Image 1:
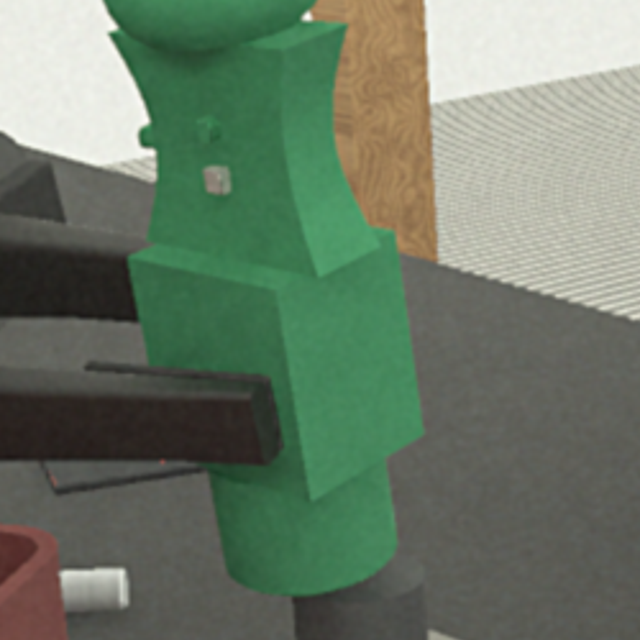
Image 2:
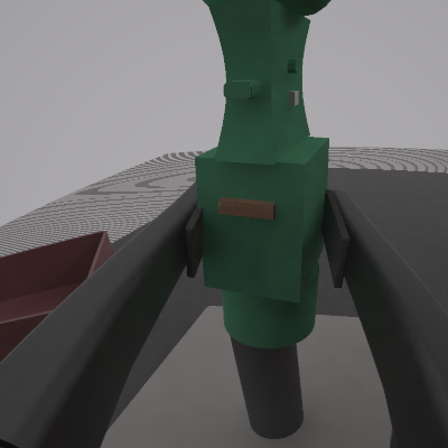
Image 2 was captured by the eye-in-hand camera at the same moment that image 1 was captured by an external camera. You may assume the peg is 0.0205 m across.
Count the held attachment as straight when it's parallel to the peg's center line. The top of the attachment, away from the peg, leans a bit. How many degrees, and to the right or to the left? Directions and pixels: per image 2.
7.3° to the right
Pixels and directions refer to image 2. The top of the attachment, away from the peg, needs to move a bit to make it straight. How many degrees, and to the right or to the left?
7.3° to the left
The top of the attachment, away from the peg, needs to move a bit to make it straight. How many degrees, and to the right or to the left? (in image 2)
7.3° to the left
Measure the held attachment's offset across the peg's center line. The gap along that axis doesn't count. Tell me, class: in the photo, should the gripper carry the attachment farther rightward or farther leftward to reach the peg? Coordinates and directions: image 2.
It should carry it farther leftward.
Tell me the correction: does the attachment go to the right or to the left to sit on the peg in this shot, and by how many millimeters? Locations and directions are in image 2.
To the left, 2.7 millimeters
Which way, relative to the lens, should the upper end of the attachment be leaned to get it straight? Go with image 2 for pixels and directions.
Away from the lens
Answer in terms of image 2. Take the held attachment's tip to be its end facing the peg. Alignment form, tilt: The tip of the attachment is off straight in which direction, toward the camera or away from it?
The tip is off straight by 2.0° away from the camera.
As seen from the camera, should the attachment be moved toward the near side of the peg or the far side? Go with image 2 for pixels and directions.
far
